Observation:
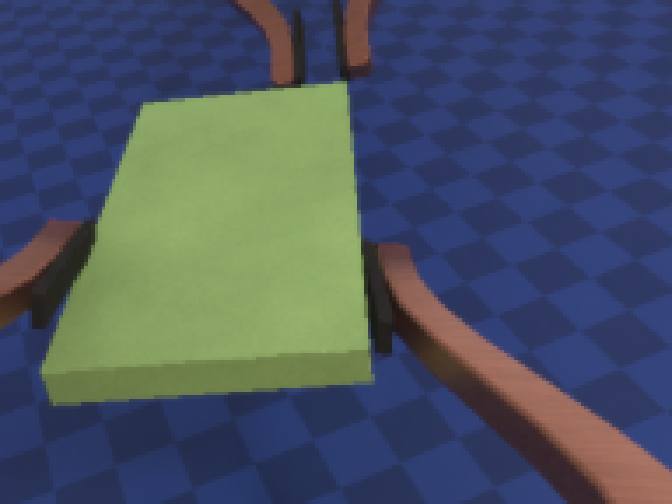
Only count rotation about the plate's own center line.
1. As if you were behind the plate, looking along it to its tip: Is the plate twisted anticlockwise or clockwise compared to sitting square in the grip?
Anticlockwise
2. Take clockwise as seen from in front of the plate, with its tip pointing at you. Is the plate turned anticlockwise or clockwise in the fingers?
Clockwise
